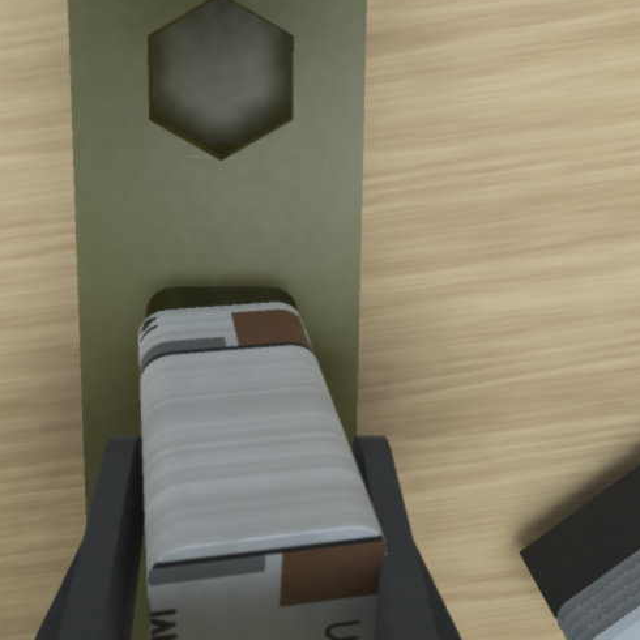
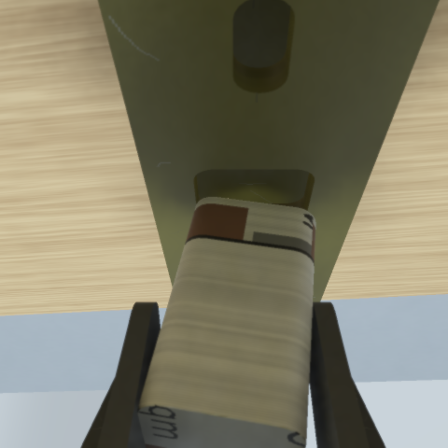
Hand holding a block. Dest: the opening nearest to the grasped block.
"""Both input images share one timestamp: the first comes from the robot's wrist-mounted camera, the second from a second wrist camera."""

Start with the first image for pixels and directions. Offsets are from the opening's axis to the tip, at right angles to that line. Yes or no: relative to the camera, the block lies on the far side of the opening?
No

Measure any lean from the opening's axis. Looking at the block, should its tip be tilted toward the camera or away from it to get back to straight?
away

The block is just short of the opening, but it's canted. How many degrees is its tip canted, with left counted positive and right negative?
+10°

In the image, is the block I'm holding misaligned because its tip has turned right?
No

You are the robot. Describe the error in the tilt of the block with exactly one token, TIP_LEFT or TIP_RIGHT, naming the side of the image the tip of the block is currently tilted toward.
TIP_LEFT
